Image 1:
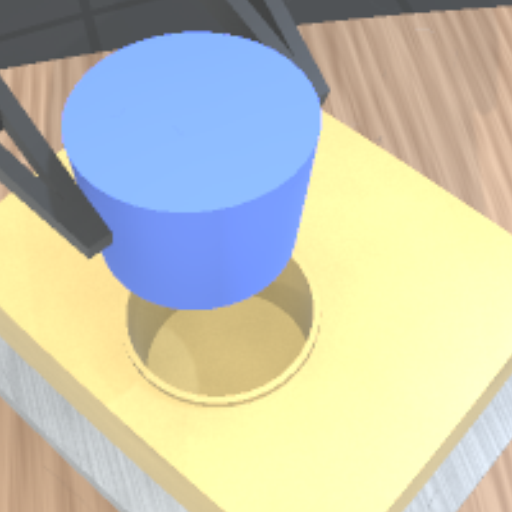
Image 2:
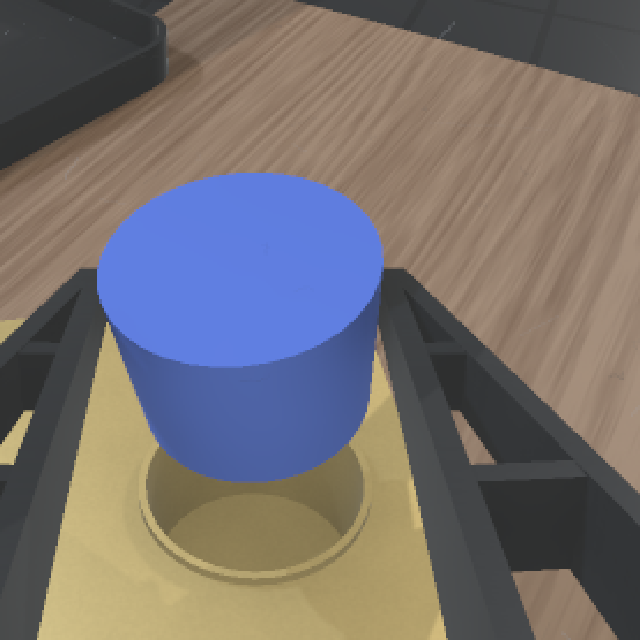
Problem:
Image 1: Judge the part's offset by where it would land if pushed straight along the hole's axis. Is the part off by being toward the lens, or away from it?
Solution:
Away from the lens, 2.4 mm.

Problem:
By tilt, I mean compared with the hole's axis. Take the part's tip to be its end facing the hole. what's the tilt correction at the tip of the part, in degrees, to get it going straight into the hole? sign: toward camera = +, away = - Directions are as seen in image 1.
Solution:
-5°

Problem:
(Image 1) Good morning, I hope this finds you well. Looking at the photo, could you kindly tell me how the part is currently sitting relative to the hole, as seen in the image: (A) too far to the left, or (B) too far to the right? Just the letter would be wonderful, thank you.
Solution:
A

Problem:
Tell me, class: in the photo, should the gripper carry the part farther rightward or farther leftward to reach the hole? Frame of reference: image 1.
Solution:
It should carry it farther rightward.

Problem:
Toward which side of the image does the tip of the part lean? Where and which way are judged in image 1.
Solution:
Left
